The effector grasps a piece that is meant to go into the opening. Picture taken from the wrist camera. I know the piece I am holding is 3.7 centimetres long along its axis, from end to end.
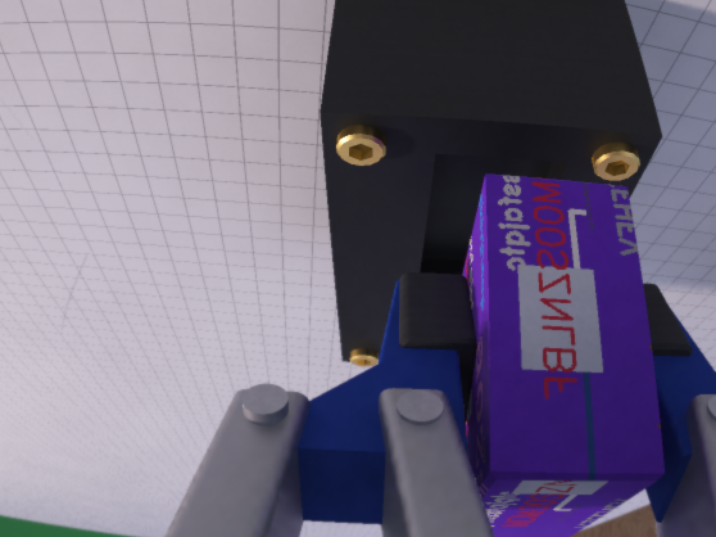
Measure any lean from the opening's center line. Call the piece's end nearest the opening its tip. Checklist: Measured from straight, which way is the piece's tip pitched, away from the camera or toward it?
The tip is pitched 2° away from the camera.

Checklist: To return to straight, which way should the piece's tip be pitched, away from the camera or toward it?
The tip should be pitched 2° toward the camera.

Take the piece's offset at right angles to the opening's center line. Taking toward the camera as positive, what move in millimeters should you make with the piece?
-10 mm

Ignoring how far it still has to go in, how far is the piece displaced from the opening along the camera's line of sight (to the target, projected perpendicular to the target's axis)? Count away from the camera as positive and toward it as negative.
-10 mm

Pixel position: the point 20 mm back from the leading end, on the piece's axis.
(532, 390)

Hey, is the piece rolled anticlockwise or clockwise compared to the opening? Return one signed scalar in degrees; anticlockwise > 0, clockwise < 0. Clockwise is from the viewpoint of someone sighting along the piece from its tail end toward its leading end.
0

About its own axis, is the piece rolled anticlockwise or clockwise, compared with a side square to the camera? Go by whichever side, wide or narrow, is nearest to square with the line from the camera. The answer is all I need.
clockwise

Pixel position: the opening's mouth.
(483, 233)

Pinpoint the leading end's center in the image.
(526, 261)

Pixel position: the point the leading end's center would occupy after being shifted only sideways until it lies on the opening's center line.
(485, 294)

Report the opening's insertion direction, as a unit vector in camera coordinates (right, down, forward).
[0.03, -0.89, 0.45]

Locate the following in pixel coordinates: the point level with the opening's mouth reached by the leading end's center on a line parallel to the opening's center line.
(521, 196)
